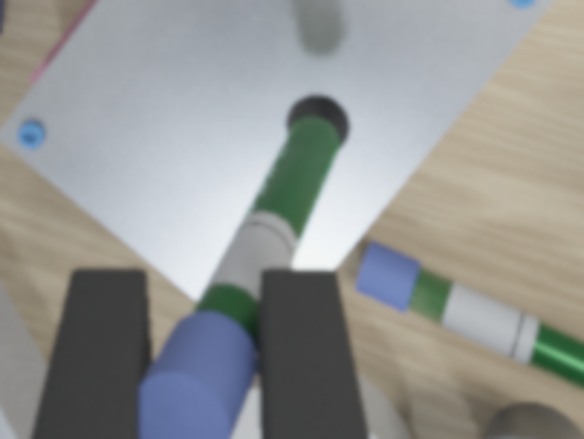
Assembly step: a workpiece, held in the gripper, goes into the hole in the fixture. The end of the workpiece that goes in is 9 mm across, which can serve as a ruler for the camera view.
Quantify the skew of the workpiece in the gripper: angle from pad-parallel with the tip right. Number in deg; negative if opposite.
16
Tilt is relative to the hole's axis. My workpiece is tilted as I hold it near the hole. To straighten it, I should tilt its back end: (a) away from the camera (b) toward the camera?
b
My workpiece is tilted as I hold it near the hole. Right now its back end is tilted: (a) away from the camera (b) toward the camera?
a
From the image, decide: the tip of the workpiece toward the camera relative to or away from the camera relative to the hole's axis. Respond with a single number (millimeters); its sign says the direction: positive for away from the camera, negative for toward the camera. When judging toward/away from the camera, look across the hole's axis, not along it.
-4.6
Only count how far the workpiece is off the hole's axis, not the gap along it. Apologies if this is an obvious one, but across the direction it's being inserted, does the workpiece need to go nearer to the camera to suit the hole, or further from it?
further
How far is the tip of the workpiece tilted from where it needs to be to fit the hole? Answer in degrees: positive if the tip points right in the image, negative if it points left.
+10°
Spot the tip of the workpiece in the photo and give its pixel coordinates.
[315, 140]
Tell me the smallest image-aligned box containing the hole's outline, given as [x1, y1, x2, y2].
[285, 93, 350, 157]
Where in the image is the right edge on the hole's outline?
[350, 129]
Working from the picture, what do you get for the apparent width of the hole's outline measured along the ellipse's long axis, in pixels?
67 px
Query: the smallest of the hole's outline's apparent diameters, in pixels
63 px
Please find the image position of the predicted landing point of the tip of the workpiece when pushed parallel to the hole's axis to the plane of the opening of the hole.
[317, 101]
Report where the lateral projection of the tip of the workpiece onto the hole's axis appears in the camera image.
[315, 166]
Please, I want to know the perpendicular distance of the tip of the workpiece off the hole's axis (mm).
4.6 mm
